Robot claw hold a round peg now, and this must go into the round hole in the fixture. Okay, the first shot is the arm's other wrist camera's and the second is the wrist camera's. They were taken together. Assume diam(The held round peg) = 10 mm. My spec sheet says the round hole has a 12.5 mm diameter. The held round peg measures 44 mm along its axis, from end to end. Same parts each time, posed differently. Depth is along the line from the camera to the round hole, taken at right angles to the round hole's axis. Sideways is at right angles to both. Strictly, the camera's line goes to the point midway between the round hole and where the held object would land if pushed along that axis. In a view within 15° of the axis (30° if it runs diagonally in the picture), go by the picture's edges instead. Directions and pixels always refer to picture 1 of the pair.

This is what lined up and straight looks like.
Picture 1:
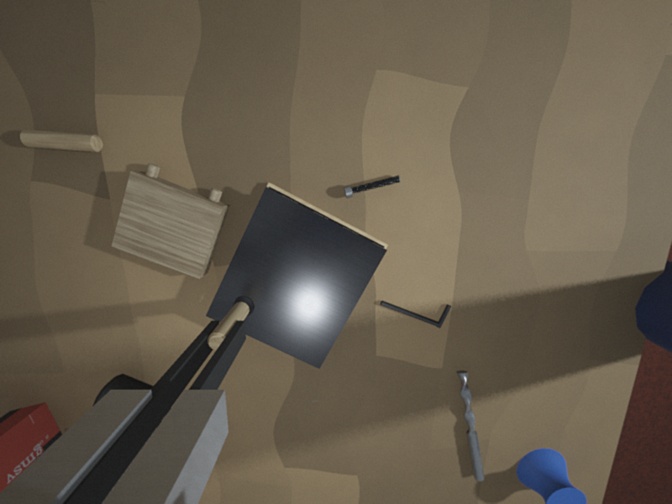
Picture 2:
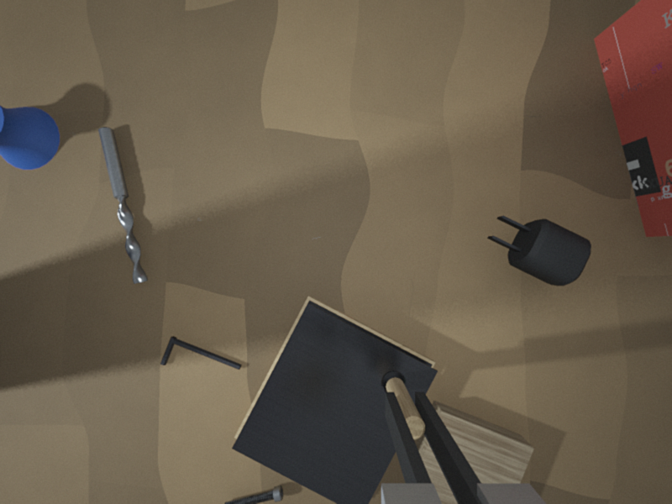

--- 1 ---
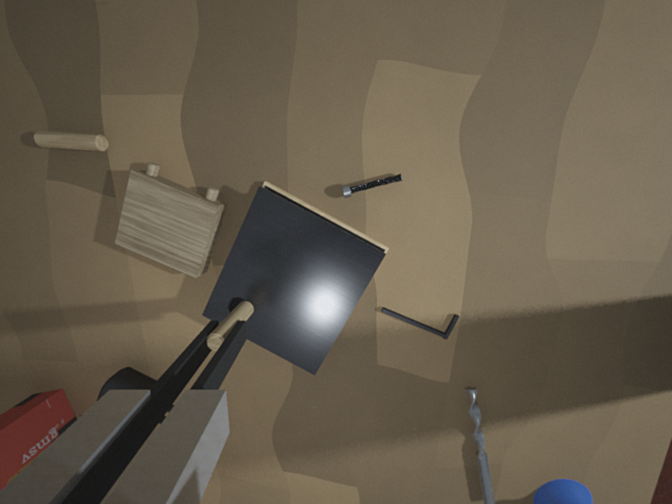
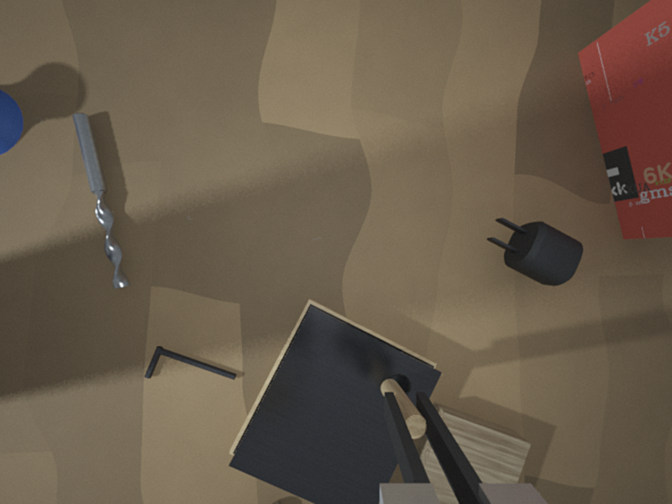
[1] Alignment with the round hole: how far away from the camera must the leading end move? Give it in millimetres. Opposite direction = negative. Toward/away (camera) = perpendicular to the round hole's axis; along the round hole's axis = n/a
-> 3.9
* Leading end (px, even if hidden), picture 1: (246, 307)

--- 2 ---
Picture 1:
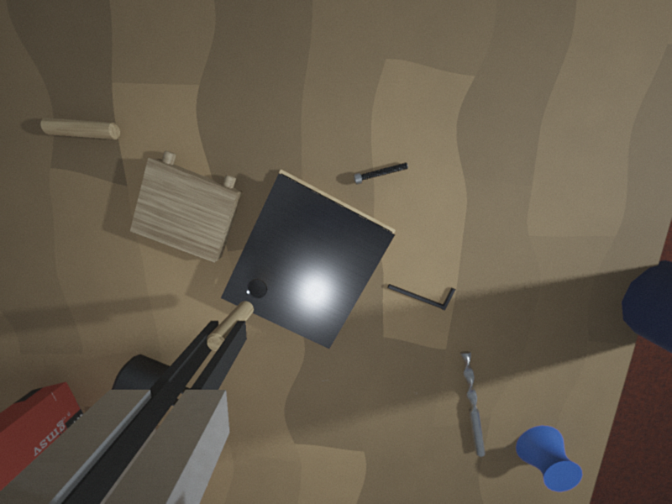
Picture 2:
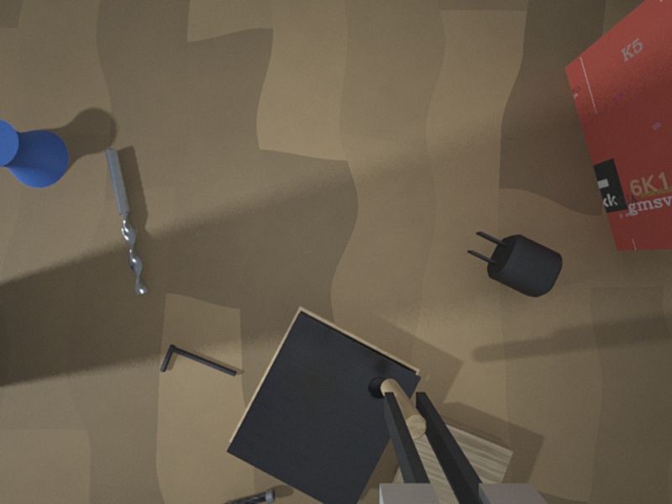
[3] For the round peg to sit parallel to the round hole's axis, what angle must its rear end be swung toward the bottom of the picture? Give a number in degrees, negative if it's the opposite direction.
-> 0
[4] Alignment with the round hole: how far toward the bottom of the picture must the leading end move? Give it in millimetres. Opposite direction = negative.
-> -7.1
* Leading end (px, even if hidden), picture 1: (246, 307)

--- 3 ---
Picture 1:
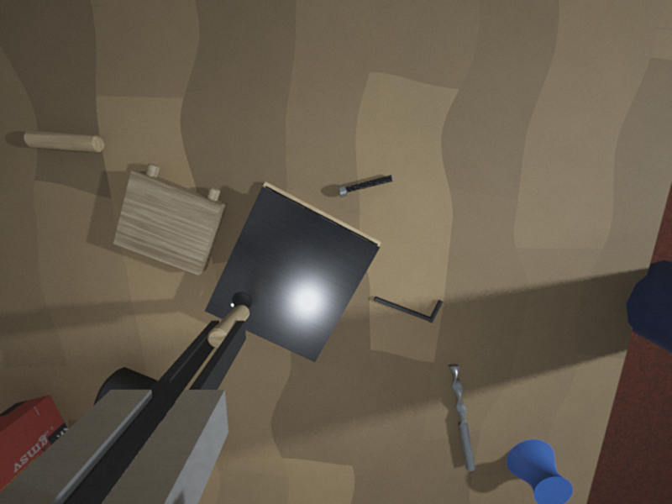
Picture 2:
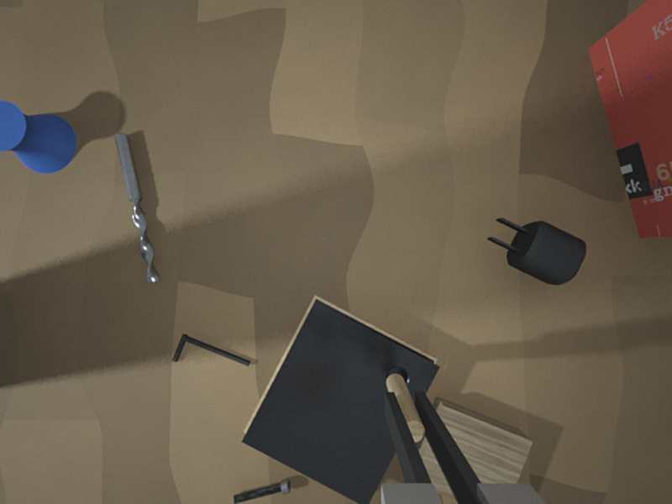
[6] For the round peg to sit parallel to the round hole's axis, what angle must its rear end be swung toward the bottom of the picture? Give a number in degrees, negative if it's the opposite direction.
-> 6
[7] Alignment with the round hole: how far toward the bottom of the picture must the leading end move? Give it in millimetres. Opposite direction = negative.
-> -2.6
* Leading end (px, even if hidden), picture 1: (241, 312)

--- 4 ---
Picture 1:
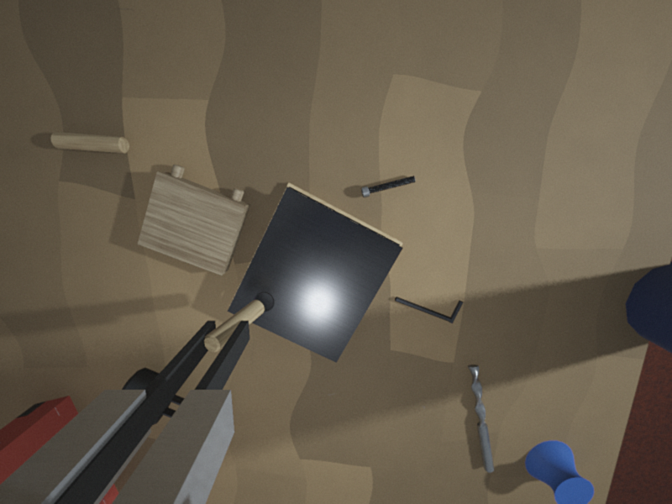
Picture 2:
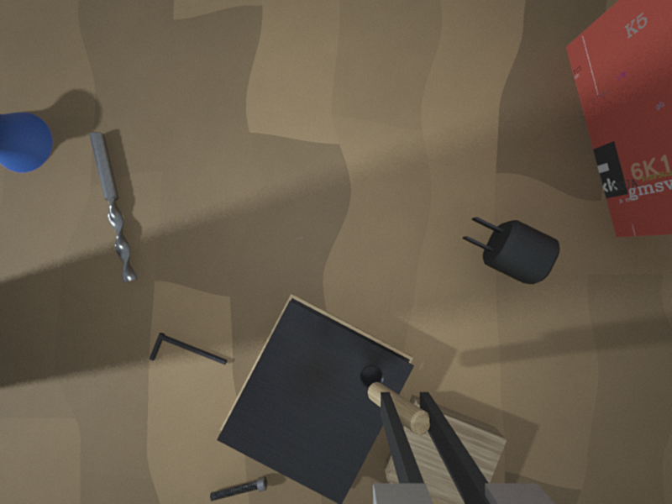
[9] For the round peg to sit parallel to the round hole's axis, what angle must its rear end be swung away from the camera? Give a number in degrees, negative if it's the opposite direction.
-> -15
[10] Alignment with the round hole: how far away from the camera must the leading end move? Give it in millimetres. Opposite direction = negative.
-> 1.7
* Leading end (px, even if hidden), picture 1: (258, 306)
